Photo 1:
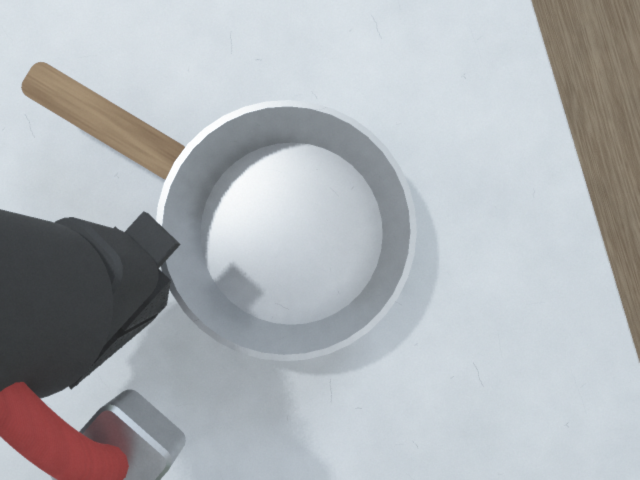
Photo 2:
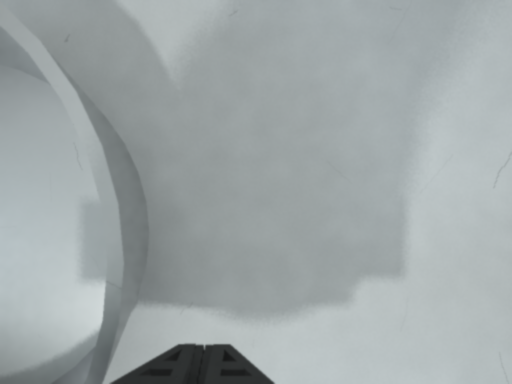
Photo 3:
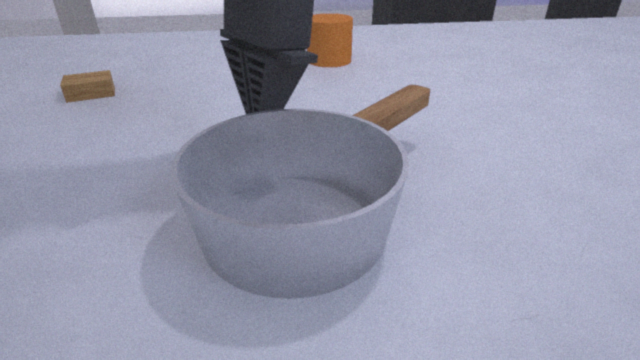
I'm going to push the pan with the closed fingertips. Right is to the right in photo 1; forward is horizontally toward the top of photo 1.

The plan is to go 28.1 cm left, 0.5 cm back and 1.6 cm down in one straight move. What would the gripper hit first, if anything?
The cylinder
